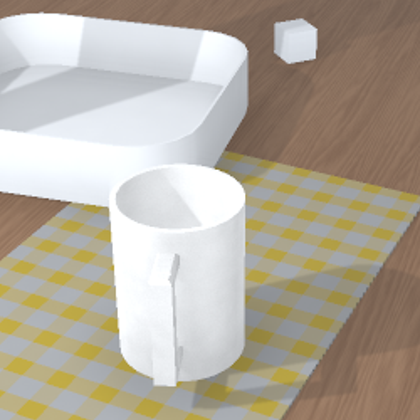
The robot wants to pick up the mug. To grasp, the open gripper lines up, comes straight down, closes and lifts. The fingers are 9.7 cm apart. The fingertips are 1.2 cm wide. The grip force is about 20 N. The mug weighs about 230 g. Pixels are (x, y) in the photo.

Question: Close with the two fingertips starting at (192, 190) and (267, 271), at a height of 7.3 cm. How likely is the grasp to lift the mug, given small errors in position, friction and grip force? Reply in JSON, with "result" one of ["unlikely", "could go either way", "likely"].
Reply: {"result": "unlikely"}
